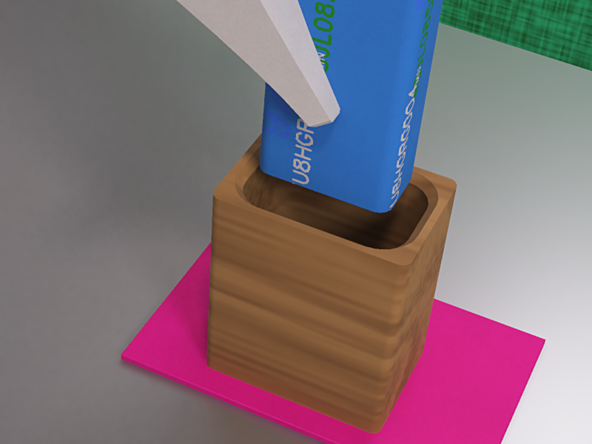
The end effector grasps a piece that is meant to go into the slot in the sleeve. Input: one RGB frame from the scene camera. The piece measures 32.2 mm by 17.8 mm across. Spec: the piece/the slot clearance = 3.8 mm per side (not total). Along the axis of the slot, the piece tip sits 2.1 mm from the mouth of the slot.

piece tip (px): (335, 172)
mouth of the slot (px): (336, 188)
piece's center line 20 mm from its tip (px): (344, 100)
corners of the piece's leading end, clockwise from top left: (288, 131), (412, 174), (385, 216), (257, 170)
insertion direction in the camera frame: [-0.07, 0.75, 0.66]
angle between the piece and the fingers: 36°
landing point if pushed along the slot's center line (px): (334, 179)

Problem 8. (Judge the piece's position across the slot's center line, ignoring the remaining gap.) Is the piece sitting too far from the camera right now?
Yes

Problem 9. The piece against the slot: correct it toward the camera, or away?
toward the camera

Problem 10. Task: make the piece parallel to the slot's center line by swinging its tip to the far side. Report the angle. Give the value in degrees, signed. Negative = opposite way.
0

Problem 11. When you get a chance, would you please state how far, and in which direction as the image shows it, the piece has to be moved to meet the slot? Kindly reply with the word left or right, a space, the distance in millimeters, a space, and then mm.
right 1 mm

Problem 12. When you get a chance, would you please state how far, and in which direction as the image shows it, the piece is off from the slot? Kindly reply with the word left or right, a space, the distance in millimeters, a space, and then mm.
left 1 mm
